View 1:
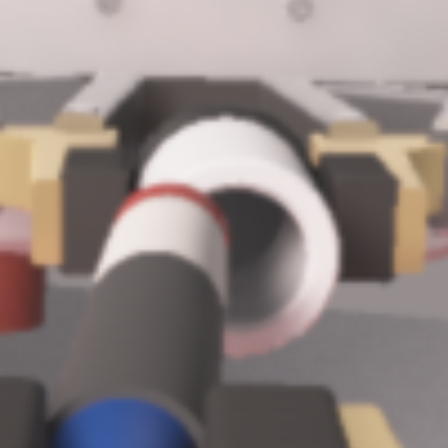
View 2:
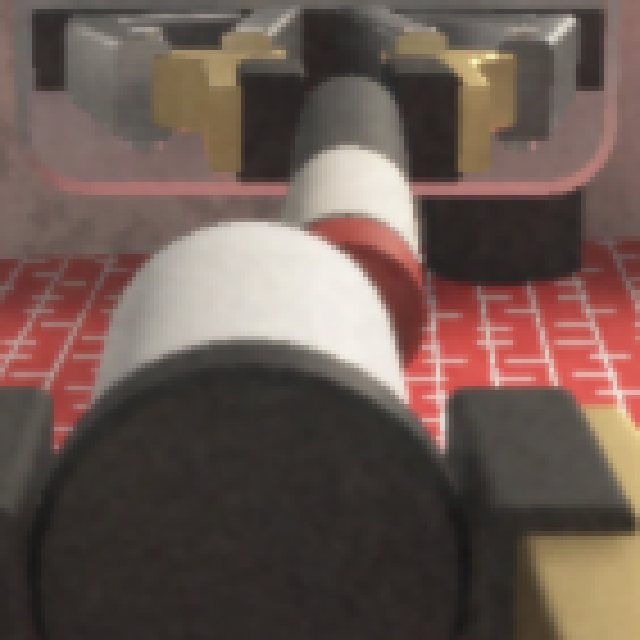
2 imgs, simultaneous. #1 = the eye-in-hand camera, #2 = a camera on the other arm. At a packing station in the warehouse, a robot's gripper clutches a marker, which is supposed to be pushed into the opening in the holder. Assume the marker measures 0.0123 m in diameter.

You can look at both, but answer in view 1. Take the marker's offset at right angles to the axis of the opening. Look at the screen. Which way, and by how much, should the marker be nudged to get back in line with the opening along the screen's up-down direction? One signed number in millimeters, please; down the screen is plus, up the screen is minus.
+2.9 mm
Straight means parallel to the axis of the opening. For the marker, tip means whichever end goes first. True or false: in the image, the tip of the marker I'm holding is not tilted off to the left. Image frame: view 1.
True
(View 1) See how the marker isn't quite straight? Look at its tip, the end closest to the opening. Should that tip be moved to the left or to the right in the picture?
Left
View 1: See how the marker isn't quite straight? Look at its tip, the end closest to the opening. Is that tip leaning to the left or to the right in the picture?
Right
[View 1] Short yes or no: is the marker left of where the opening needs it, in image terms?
Yes
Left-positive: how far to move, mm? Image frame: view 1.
-7.5 mm
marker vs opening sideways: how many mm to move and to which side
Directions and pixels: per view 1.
7.5 mm, right
